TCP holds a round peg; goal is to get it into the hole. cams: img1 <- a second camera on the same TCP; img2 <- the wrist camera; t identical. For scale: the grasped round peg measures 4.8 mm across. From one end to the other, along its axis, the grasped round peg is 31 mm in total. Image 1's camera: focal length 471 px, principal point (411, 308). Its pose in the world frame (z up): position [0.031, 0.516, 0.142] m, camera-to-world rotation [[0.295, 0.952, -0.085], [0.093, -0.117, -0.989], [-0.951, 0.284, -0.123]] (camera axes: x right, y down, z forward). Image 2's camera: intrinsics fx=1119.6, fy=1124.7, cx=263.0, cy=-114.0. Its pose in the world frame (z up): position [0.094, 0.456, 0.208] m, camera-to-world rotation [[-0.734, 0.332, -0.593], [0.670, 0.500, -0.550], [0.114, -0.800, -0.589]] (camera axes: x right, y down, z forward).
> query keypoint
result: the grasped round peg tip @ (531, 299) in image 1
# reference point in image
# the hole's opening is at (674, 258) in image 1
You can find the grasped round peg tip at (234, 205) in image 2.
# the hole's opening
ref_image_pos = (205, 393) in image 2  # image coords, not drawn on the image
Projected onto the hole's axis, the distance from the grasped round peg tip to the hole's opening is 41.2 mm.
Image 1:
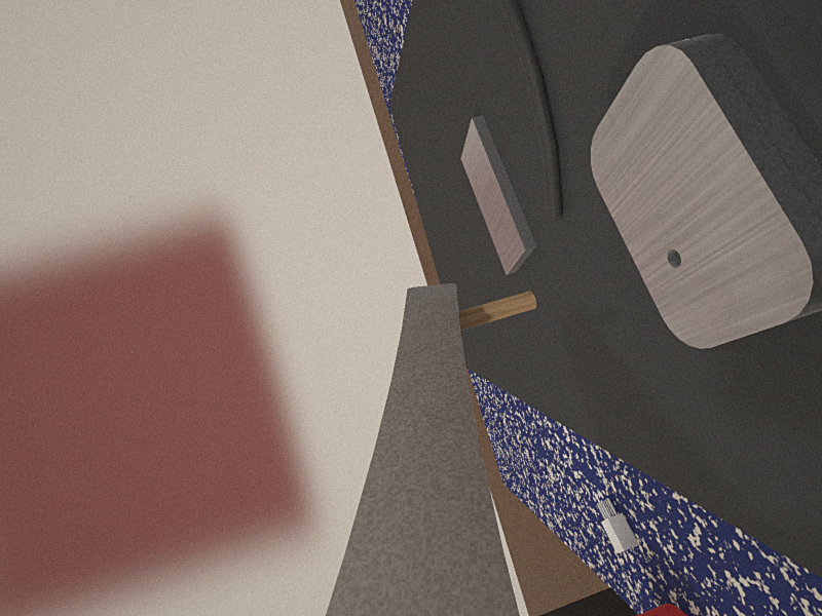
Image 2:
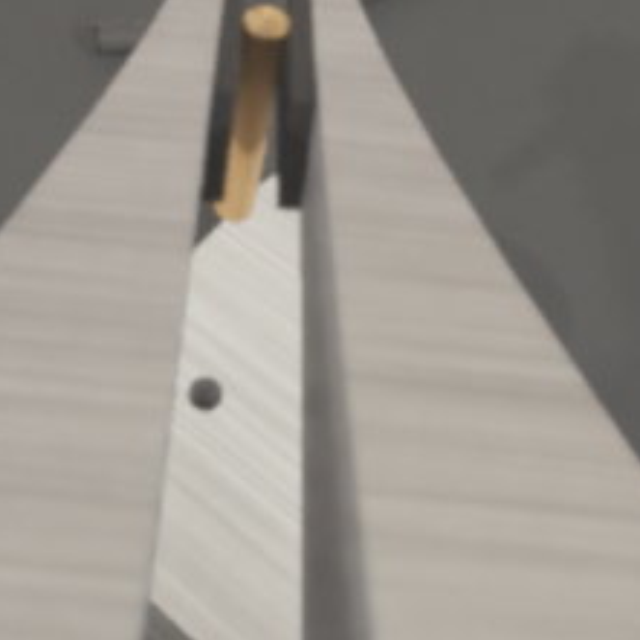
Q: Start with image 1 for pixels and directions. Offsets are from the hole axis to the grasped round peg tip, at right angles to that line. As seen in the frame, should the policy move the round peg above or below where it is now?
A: Below
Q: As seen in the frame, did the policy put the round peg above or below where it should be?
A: Above
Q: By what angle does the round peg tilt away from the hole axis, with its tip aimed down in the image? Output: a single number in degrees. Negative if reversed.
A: 1
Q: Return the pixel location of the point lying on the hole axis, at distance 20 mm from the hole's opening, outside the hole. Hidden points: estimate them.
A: (607, 279)
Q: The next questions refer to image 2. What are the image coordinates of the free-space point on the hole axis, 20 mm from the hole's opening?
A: (217, 312)
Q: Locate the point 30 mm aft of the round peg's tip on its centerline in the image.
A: (266, 27)
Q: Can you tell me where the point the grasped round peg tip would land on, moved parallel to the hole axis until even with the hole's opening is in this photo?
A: (206, 388)
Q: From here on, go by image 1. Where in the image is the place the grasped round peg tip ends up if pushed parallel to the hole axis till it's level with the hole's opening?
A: (671, 257)
